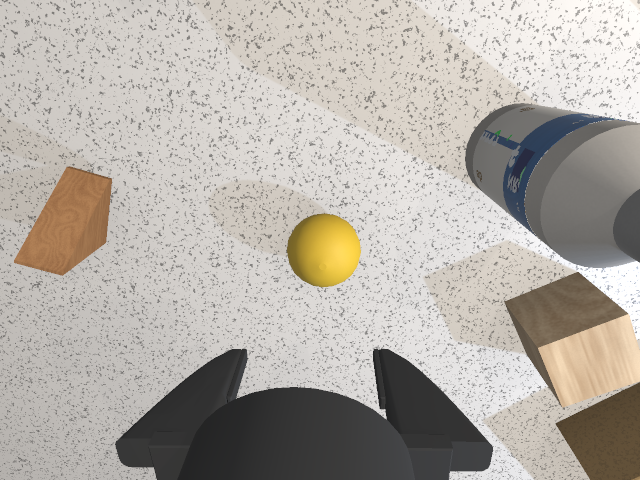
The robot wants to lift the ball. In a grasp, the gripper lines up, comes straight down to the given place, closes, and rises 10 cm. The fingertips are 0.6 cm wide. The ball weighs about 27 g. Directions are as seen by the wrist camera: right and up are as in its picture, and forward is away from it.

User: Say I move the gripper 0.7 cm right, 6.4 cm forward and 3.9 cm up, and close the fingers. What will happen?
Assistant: It's held firmly, and lifts cleanly.

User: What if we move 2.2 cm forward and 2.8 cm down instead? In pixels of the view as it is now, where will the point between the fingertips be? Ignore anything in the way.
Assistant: [311, 398]

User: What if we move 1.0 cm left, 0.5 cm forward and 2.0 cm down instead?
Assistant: [287, 395]
